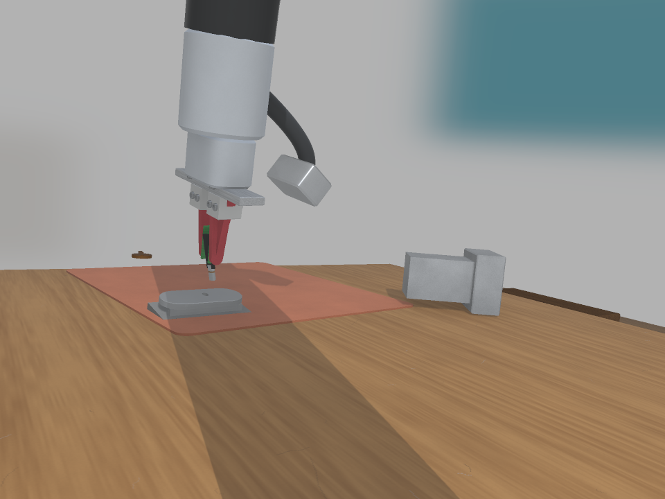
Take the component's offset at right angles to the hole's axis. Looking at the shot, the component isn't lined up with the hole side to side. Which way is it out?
Right
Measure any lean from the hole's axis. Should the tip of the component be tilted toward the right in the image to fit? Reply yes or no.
no
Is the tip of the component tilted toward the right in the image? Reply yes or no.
yes
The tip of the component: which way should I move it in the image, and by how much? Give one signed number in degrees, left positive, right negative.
14.0°
